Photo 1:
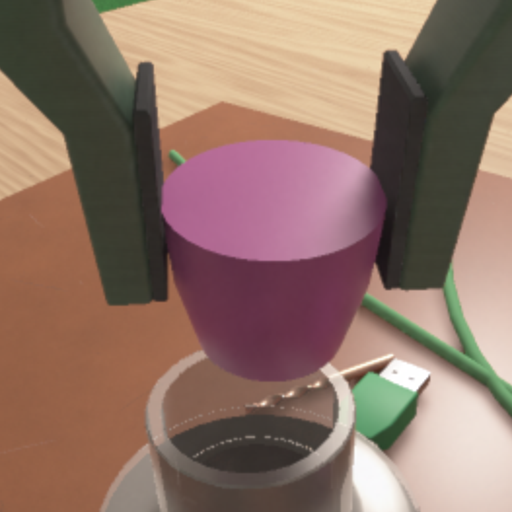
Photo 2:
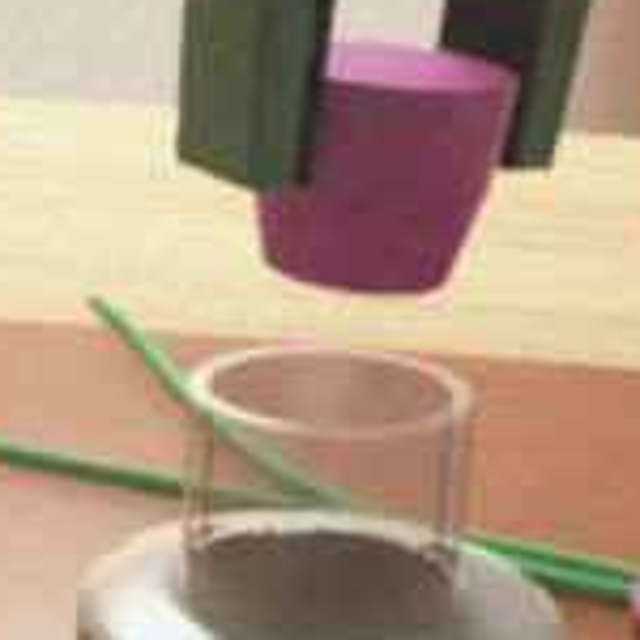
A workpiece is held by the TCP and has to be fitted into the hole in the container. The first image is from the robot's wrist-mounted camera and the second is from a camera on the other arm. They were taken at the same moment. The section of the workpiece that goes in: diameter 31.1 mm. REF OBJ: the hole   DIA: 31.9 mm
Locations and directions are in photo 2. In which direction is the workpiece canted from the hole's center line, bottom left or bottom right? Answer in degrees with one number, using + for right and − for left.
-5

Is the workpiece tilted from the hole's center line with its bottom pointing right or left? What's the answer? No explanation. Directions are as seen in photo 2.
left

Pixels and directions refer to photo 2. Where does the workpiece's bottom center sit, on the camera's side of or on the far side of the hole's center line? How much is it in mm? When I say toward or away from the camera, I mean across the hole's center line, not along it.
far side, 4.0 mm

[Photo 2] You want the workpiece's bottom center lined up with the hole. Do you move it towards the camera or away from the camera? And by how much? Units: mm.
towards, 4.0 mm

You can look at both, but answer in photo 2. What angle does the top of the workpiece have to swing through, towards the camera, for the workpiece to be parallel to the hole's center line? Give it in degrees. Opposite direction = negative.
-2

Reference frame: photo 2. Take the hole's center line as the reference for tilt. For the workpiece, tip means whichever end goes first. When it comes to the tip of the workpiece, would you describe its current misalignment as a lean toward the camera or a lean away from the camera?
Away

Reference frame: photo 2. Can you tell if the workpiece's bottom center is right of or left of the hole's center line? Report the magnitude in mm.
right, 2.3 mm

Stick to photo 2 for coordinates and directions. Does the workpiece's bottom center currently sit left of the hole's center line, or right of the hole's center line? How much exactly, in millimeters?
right, 2.3 mm

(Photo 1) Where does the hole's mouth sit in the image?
(249, 404)

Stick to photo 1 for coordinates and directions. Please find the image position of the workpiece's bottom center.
(269, 329)

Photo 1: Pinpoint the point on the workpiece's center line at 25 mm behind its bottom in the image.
(271, 204)

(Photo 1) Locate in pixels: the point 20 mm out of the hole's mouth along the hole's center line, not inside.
(243, 314)

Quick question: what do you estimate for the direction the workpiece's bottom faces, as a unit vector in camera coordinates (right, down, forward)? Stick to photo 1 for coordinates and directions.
[0.03, 0.78, 0.63]

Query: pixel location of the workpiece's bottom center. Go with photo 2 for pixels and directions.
(353, 267)

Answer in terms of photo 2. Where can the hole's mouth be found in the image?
(329, 386)

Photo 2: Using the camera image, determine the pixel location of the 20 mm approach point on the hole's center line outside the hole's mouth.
(337, 238)

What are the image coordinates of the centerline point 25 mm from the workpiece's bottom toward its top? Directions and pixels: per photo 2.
(382, 77)

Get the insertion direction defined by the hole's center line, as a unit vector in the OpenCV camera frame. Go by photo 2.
[-0.01, 0.95, 0.30]

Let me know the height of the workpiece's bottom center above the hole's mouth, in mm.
15.4 mm

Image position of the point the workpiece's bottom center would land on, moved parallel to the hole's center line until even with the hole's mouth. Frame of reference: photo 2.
(347, 378)

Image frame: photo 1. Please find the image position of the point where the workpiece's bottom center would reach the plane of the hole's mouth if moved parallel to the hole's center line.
(272, 396)
